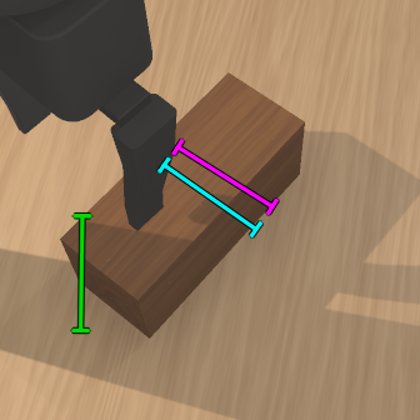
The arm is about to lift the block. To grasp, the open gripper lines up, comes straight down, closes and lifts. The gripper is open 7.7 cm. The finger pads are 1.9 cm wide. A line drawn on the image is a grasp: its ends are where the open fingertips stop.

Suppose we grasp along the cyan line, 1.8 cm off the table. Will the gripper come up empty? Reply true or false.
false
